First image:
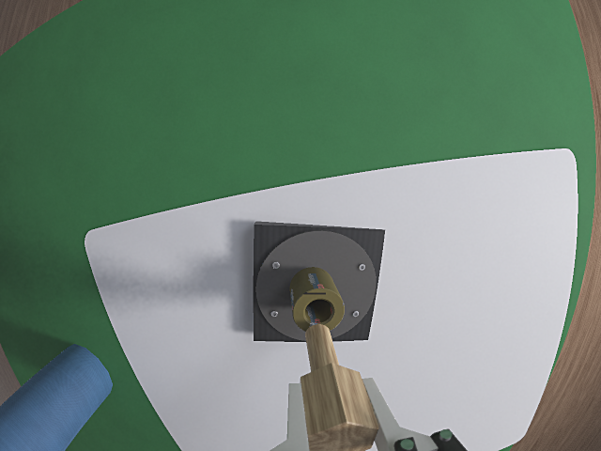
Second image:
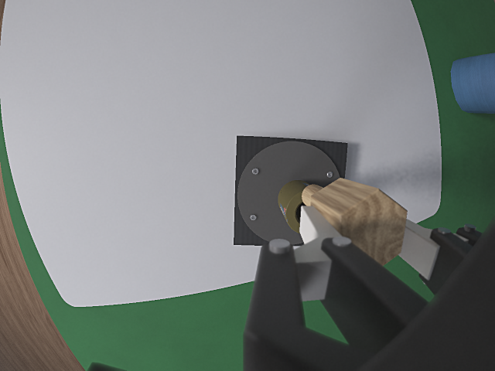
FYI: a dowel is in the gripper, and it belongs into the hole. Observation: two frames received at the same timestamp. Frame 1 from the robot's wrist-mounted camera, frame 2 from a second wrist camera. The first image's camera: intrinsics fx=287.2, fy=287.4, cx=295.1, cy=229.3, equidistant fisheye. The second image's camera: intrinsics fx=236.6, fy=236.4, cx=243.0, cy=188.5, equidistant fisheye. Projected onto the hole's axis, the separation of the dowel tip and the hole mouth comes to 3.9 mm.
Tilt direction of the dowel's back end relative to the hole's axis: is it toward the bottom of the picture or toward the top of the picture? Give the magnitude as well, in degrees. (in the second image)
up, 4 degrees

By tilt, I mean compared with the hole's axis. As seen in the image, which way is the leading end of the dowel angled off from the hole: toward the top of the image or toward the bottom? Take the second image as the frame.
bottom

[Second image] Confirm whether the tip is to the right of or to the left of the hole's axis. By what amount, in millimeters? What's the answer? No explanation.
right, 0.8 mm

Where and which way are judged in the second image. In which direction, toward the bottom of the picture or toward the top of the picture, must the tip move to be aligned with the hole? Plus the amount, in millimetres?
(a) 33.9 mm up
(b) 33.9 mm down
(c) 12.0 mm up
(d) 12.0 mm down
d
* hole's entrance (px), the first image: [319, 312]
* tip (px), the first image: [317, 334]
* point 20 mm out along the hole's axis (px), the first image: [324, 331]
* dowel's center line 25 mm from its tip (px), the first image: [324, 363]
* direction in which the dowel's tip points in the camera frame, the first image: [-0.07, -0.28, 0.96]
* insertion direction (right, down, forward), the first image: [-0.06, -0.21, 0.97]
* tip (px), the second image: [312, 195]
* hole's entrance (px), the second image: [308, 212]
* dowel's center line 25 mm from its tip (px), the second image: [326, 204]
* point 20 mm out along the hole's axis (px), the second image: [317, 224]
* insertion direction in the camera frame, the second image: [0.00, -0.21, 0.98]
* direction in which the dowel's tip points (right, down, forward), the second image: [0.00, -0.15, 0.99]
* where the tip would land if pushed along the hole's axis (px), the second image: [311, 194]
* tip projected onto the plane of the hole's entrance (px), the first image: [316, 330]

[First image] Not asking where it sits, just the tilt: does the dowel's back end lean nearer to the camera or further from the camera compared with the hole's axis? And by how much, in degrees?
further, 4 degrees

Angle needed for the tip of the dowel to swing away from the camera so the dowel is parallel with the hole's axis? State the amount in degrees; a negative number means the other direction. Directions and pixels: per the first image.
4
